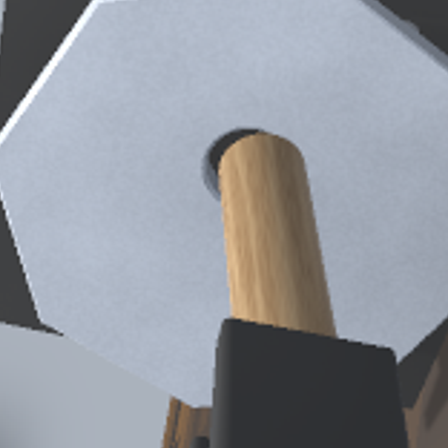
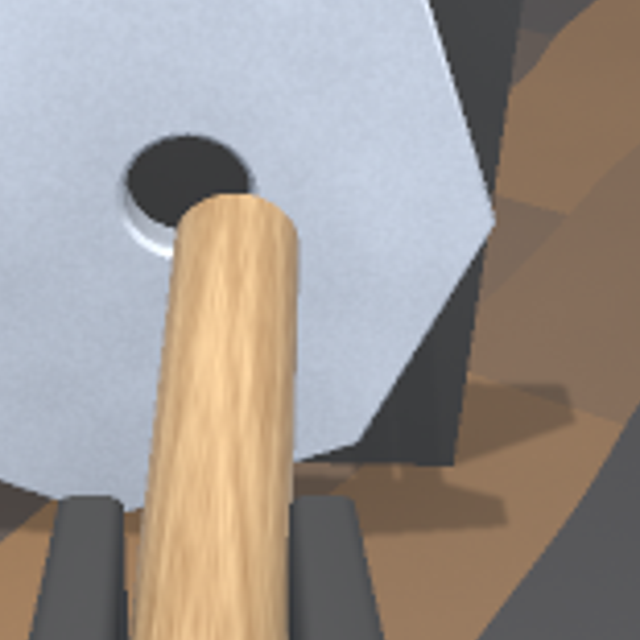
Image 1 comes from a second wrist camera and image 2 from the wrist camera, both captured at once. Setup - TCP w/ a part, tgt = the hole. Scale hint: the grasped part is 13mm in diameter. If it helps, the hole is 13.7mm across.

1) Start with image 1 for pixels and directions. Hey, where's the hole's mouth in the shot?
(249, 170)
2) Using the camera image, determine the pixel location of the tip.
(261, 165)
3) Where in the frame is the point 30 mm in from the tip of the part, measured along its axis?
(279, 294)
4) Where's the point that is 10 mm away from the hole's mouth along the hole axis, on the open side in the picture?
(248, 203)
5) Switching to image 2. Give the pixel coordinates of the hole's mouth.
(187, 198)
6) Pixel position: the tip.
(237, 237)
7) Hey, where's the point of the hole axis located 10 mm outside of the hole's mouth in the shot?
(186, 245)
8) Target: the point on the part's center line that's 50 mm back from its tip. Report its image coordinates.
(212, 591)
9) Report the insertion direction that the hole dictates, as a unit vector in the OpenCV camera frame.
[0.00, -0.63, 0.78]
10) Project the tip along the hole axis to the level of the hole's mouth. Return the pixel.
(236, 205)
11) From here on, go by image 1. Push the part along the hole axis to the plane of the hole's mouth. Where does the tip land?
(262, 142)
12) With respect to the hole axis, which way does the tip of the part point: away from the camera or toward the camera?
Toward
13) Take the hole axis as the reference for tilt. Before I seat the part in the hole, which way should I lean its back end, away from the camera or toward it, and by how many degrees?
Toward the camera, by 4 degrees.
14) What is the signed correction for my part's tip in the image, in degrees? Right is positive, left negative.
6°
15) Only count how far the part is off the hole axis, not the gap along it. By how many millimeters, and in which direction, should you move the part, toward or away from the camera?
5 mm away from the camera
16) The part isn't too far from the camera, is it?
No, it isn't.
